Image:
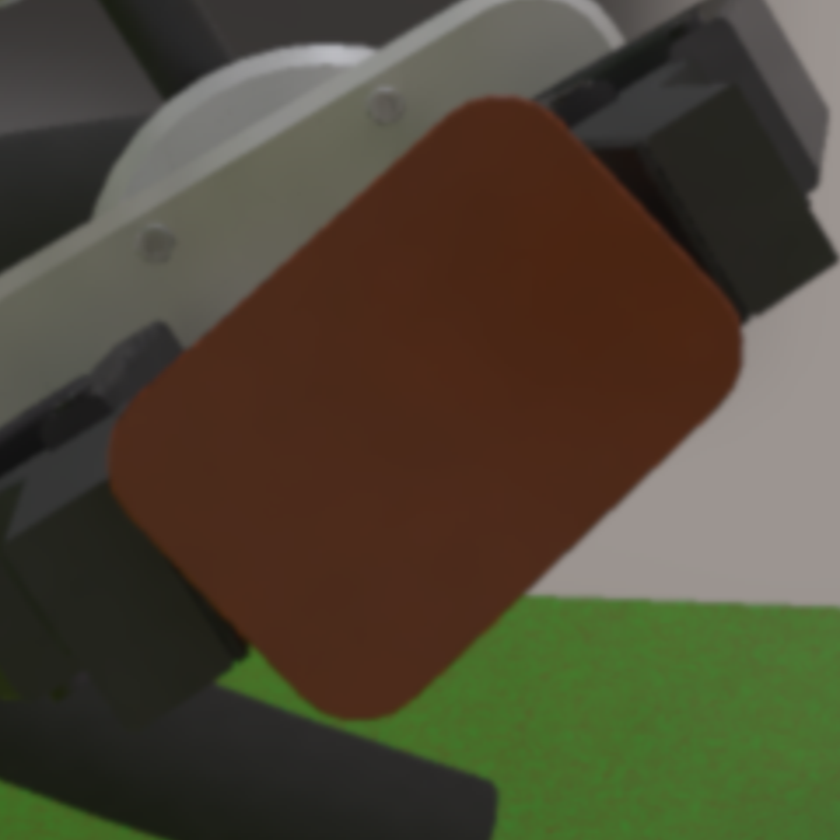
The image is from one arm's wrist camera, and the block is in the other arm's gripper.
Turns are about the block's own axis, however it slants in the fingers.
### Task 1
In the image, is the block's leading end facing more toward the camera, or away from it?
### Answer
Toward
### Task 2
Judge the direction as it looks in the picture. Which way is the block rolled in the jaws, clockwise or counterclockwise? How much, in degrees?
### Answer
10.2° counterclockwise
